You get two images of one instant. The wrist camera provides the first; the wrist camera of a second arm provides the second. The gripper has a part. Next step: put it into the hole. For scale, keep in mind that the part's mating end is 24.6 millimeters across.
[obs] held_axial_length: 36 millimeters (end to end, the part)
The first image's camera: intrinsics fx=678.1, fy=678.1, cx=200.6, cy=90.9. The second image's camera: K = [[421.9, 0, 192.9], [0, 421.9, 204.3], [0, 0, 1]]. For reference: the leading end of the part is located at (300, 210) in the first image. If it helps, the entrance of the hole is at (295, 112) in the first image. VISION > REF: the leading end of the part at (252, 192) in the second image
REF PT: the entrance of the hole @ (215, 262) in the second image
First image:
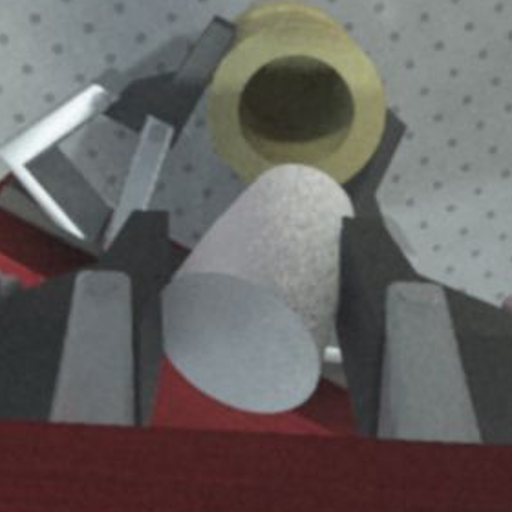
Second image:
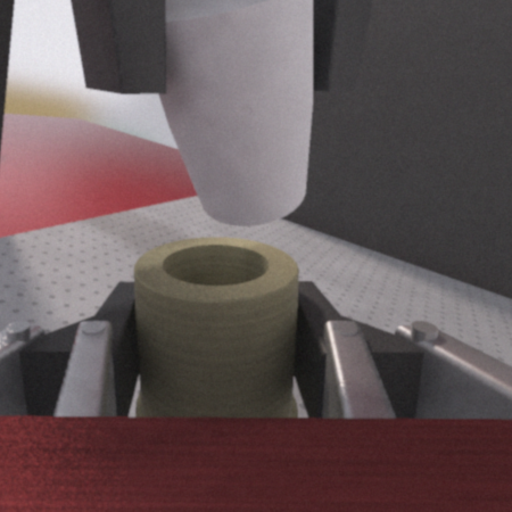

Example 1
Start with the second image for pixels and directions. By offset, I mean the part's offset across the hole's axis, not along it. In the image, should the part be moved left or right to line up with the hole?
Left
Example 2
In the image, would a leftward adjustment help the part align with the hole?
Yes
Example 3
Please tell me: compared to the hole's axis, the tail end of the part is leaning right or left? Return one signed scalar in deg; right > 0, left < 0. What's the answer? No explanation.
-9
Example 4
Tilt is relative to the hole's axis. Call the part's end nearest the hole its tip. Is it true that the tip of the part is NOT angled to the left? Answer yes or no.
yes
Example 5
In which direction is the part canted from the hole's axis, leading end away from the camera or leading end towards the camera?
away
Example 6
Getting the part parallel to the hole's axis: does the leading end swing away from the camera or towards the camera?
towards
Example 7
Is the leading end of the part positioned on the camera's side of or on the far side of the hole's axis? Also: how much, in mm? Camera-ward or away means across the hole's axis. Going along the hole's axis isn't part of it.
12.6 mm to the camera's side
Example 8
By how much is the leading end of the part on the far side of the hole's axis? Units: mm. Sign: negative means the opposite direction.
-12.6
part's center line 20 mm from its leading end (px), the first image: (267, 275)
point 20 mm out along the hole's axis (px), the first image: (303, 135)
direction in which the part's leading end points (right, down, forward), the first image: [0.40, -0.40, 0.82]
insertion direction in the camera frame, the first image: [0.07, -0.19, 0.98]
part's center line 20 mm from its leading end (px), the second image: (236, 96)
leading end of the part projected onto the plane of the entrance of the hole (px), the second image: (250, 286)
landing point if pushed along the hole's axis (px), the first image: (293, 177)
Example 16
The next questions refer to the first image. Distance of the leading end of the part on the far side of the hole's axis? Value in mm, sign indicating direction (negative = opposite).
14.2
